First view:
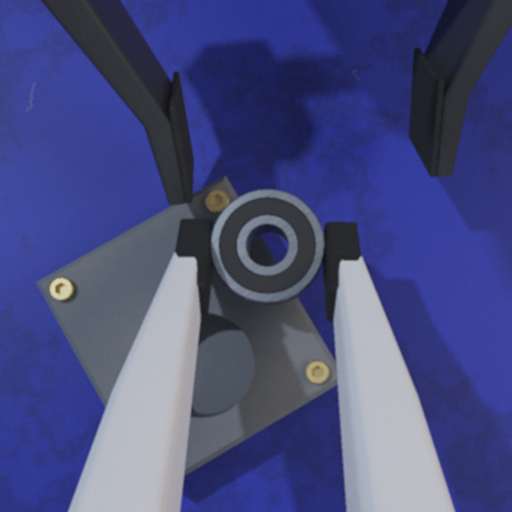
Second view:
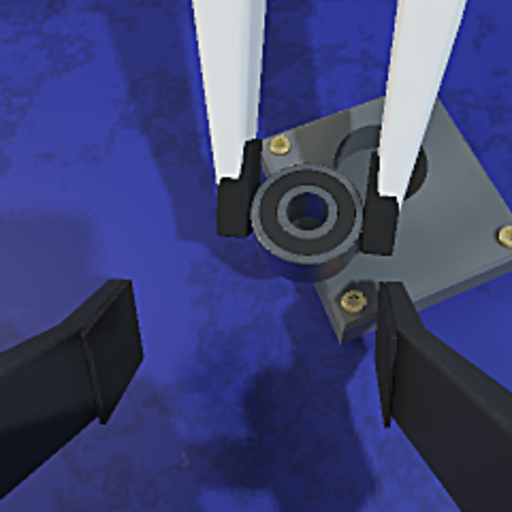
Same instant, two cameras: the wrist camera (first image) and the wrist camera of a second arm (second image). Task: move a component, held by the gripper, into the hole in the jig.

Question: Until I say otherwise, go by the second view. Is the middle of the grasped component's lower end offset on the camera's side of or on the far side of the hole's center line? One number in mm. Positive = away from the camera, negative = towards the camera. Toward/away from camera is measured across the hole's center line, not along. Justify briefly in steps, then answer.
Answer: Leading end at (307,234), hole at (380,163)
Gap along the axis ≈ 7.2 mm
Pushed straight in, it lands at (307,245)
Its miss has a component of 87.6 px towards the camera
Scale that way ≈ 3.22 px/mm
Offset = 87.6 / 3.22 = 27.2 mm
Answer: -27.2
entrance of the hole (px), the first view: (201,364)
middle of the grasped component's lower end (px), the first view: (269,252)
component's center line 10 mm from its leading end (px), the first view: (267,246)
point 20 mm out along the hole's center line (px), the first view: (191,365)
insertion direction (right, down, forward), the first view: [-0.02, 0.10, 0.99]
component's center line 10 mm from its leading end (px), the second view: (307,216)
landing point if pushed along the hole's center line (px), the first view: (269,256)
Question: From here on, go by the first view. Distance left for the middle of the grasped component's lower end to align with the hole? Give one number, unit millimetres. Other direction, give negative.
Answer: +17.2
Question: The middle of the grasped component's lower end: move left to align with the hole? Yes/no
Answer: yes
